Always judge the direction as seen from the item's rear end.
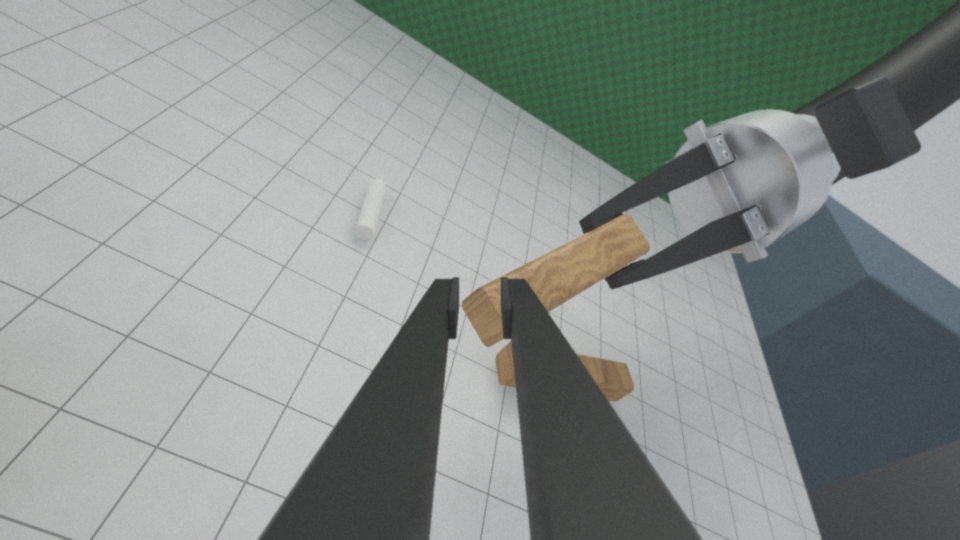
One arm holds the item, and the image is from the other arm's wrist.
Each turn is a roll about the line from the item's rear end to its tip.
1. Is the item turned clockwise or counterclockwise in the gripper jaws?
clockwise
